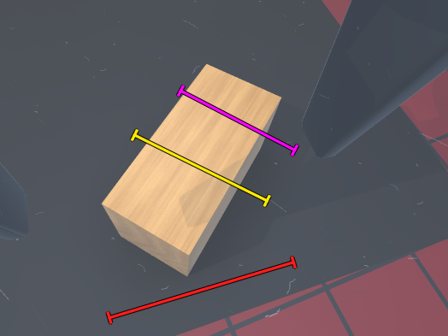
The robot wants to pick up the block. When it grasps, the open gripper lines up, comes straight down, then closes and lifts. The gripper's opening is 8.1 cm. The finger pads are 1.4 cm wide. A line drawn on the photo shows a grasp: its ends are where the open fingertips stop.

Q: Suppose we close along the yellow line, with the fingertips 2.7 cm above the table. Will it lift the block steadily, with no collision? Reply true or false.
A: true
